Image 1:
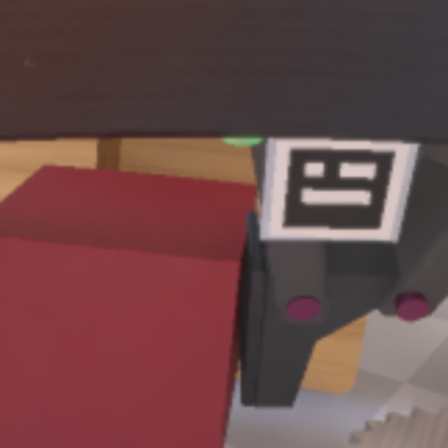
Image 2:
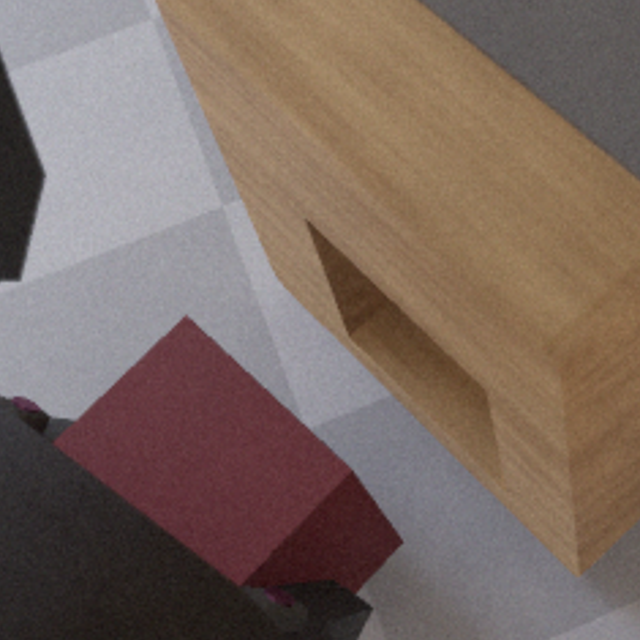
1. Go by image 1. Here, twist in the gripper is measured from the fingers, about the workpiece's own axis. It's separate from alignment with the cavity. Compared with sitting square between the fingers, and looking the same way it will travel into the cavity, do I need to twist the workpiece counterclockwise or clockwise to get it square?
counterclockwise
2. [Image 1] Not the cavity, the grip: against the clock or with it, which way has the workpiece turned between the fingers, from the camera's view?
with
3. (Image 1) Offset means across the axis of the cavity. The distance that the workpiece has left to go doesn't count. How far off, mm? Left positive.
5.3 mm
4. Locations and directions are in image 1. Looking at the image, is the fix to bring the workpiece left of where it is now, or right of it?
The fix is to bring it right.
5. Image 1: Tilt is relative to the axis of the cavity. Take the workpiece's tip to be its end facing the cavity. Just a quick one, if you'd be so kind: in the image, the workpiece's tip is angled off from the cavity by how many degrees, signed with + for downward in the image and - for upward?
-5°
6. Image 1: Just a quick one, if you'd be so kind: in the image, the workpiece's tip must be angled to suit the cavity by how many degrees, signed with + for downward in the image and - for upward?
+5°
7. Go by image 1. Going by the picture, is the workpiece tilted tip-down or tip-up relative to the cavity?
tip-up
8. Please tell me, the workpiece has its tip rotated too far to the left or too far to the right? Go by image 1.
Too far to the left.
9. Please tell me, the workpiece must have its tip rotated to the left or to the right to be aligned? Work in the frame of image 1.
To the right.
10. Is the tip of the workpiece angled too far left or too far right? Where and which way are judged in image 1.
Too far left
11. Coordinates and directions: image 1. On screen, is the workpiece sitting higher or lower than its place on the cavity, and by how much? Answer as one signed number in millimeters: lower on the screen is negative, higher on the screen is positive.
-3.4 mm
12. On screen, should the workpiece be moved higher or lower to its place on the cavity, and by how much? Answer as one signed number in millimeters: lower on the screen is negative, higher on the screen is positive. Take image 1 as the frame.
+3.4 mm
